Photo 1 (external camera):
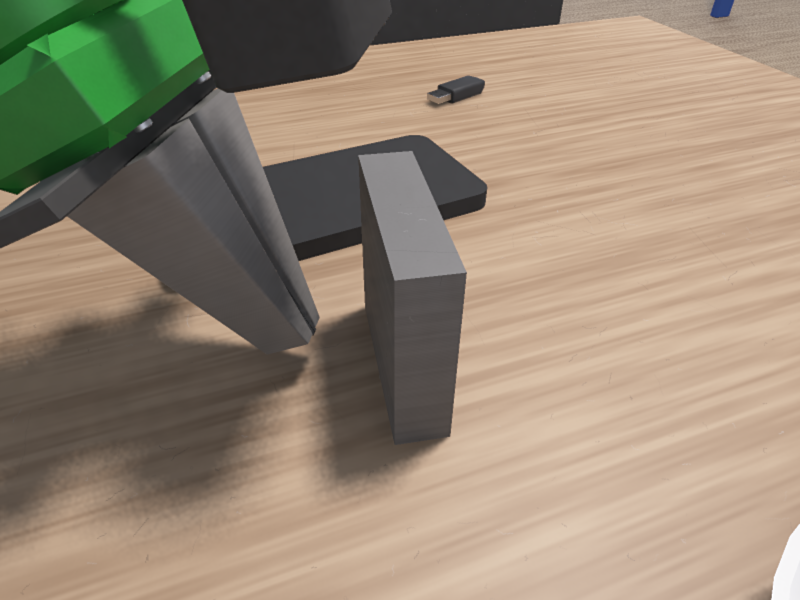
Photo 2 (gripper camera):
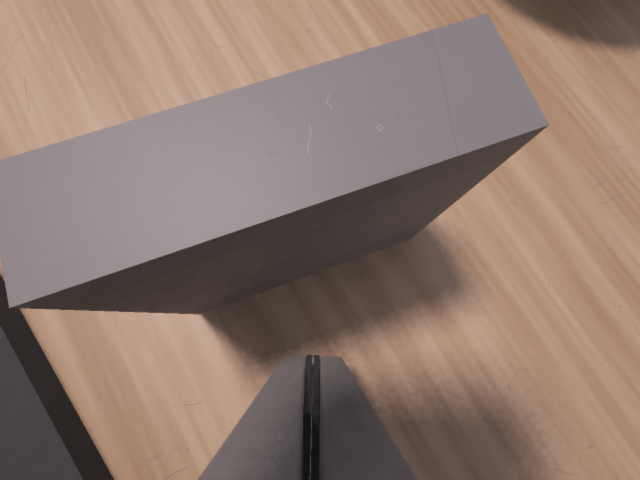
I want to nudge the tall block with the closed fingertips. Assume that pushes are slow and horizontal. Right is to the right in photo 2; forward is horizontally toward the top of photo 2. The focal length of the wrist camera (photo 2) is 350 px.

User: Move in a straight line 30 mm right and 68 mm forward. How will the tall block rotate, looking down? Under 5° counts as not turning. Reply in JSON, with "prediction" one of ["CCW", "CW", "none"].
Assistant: {"prediction": "CCW"}

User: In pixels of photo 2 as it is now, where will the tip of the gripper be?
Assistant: (413, 143)

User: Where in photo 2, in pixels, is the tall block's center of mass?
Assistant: (291, 218)

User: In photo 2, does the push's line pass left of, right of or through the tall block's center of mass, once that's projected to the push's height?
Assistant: Right of it

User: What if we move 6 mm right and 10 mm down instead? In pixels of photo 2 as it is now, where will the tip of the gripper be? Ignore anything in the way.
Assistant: (334, 377)

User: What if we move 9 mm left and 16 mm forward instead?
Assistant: (280, 320)
